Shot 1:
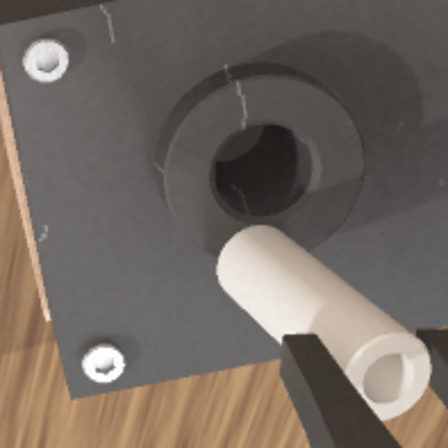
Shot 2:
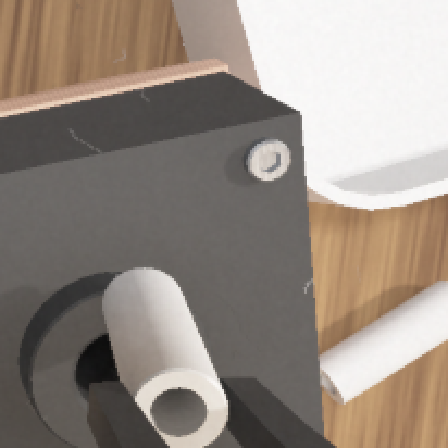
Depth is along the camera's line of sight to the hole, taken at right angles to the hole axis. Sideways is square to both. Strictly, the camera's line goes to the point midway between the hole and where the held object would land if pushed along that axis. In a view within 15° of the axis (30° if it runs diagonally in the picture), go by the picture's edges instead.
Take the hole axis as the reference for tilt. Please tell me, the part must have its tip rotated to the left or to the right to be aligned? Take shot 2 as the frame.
To the left.
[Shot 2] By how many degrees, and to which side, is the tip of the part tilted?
9° to the right
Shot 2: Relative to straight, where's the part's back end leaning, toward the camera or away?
It's leaning toward the camera.
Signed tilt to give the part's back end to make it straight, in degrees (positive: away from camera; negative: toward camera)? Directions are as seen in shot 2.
+7°
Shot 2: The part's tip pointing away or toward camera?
away
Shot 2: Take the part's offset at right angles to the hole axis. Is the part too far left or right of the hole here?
right
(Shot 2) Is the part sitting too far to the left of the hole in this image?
No
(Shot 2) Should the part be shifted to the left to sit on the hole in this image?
Yes
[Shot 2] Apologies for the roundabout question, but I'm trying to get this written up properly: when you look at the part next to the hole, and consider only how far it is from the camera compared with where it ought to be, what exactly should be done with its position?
Move it farther from the camera
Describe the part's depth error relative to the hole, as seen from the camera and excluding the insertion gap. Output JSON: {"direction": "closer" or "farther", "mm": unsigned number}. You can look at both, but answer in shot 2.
{"direction": "closer", "mm": 8}
